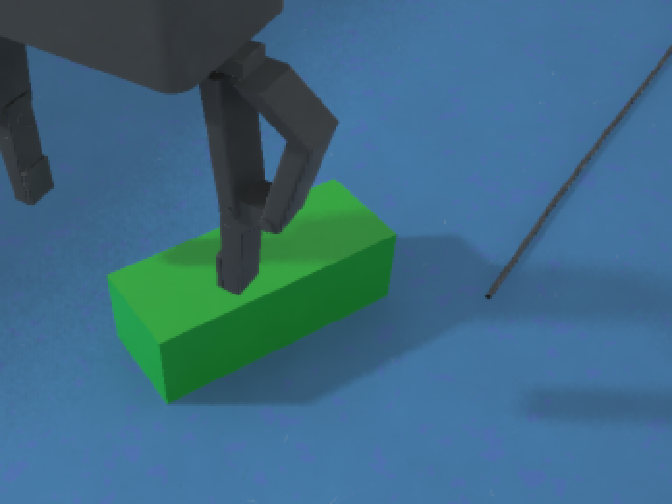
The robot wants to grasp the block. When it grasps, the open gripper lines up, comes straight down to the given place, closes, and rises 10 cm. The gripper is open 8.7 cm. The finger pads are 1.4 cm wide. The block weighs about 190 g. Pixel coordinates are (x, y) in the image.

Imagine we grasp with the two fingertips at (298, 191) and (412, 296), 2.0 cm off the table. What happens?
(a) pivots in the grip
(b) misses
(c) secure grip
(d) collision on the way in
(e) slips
c
